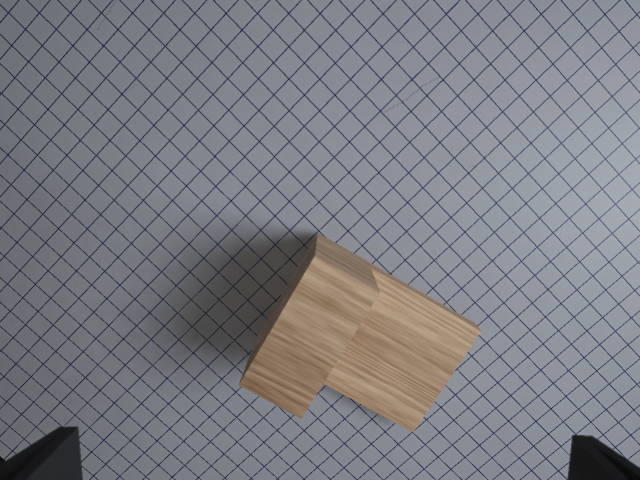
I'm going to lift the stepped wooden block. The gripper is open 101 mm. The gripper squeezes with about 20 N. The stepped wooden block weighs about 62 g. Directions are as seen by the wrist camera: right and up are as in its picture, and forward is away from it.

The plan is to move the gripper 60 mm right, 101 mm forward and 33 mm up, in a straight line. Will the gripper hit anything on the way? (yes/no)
yes

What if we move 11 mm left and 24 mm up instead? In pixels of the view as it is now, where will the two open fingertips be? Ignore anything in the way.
(27, 350) and (513, 357)

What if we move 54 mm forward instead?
(163, 388) and (482, 393)

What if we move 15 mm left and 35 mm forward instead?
(86, 409) and (449, 415)

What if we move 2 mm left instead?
(71, 465) and (557, 473)

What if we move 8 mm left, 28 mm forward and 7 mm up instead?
(103, 391) and (485, 397)
